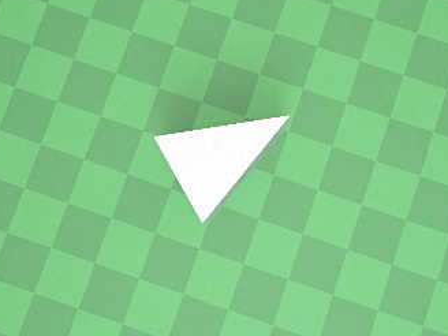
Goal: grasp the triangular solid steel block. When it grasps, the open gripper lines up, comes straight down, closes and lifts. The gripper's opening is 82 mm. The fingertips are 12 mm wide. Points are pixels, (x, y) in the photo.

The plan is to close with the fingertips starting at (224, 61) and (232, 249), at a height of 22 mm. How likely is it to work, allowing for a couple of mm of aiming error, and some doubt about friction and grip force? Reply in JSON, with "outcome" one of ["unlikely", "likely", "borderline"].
{"outcome": "likely"}
